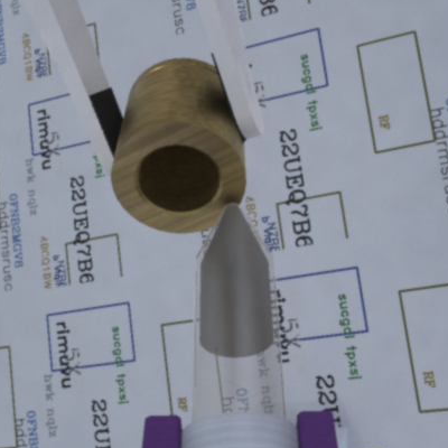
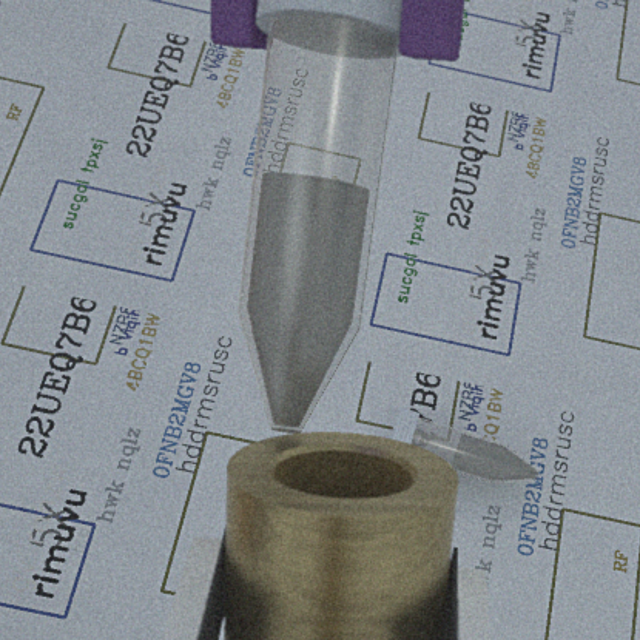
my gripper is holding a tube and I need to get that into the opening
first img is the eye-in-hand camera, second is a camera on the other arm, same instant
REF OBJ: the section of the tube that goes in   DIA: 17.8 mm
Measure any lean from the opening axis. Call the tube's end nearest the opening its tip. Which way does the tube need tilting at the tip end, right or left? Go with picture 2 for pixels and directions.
Right
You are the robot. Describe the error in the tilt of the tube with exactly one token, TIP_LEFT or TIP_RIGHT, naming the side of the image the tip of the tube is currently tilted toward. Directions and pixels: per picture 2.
TIP_LEFT
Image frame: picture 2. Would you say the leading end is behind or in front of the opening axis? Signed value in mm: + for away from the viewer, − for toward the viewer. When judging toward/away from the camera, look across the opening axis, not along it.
11.7
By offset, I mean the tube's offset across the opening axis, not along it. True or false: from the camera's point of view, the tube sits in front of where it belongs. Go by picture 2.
False
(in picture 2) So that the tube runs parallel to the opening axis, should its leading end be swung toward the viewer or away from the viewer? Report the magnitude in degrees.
away, 11°
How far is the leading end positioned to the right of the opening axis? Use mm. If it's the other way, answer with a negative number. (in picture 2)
-8.4
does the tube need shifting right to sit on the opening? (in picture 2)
yes
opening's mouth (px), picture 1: (179, 182)
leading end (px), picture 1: (233, 208)
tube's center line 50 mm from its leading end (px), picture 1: (238, 409)
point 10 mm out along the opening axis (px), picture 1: (176, 208)
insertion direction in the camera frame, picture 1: [-0.03, -0.63, 0.77]
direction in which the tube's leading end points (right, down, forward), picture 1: [-0.03, -0.78, 0.63]
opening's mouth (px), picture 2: (343, 469)
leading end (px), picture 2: (285, 430)
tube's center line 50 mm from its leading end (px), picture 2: (330, 72)
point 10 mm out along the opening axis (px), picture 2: (348, 398)
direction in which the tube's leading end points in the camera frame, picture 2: [-0.14, 0.98, 0.16]
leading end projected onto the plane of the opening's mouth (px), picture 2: (285, 437)
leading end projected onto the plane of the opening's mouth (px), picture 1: (232, 205)
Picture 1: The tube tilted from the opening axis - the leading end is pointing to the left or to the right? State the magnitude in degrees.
left, 1°
